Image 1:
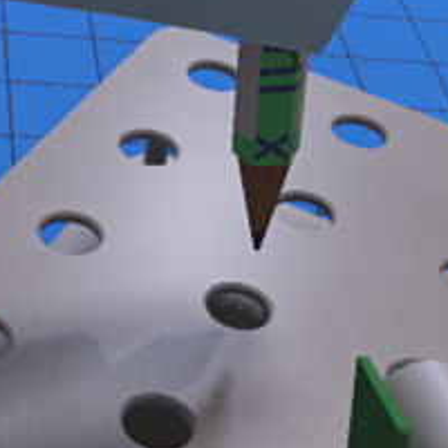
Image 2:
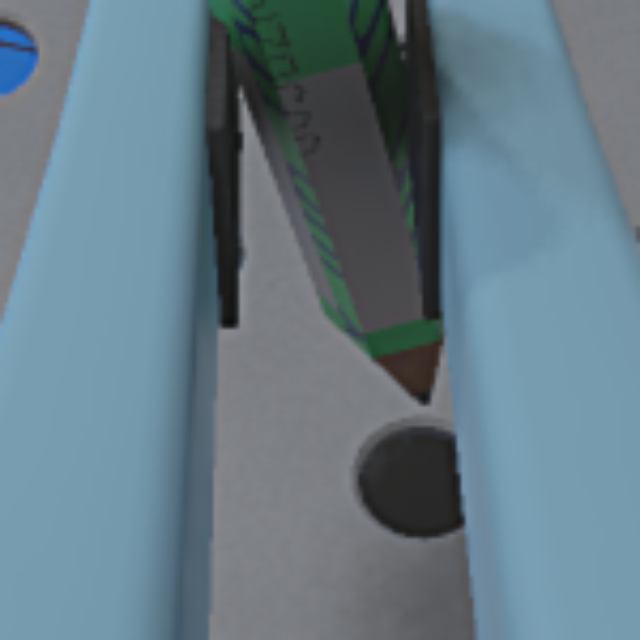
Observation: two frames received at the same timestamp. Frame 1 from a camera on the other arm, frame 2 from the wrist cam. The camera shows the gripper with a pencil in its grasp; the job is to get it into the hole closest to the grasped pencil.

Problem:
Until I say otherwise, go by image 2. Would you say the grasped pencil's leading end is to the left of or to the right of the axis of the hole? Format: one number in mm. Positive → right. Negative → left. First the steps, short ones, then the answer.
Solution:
Bottom at (424, 400), hole at (422, 477)
Gap along the axis ≈ 11.3 mm
Pushed straight in, it lands at (422, 475)
Its miss has a component of 0.2 px left
Scale that way ≈ 12.72 px/mm
Offset = 0.2 / 12.72 = 0.0 mm
So: 0.0

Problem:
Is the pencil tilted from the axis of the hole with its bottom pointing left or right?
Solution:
right

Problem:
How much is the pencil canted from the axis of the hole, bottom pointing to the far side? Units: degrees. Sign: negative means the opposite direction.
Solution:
+6
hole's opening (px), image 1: (238, 305)
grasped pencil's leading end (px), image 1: (257, 248)
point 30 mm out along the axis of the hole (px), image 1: (287, 144)
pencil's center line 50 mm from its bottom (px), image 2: (304, 16)
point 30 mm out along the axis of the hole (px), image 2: (428, 258)
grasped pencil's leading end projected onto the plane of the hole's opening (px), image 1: (240, 305)
